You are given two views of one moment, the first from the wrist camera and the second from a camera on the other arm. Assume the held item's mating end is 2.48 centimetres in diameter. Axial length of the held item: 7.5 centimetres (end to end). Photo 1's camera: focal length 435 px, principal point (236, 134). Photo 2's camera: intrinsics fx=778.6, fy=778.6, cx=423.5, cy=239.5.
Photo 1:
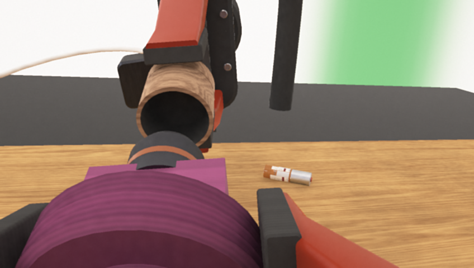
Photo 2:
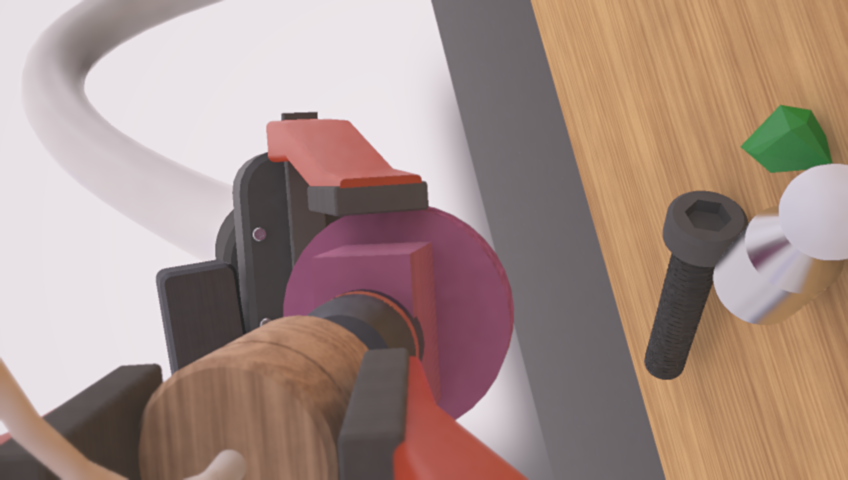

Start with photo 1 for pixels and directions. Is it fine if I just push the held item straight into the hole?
Yes. It's lined up and straight, so guide it straight in.

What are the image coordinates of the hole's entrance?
(175, 121)

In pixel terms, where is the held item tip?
(168, 155)

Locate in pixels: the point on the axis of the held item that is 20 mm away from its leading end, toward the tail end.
(162, 197)

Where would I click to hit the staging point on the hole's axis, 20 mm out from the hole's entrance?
(169, 153)

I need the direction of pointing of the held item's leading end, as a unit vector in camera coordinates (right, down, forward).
[-0.03, -0.57, 0.82]

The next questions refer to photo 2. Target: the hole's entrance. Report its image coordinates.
(304, 400)

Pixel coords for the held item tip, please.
(342, 366)

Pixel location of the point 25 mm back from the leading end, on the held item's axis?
(374, 337)

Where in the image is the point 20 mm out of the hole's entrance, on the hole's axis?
(340, 368)

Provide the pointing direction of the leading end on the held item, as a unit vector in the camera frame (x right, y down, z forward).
[-0.19, 0.10, -0.98]

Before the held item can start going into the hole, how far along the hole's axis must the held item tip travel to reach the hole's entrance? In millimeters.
21.6 mm

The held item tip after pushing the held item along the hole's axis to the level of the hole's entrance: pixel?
(304, 399)

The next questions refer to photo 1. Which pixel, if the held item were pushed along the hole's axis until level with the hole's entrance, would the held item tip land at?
(174, 121)

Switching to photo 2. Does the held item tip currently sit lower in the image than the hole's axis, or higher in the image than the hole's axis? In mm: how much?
0.1 mm higher
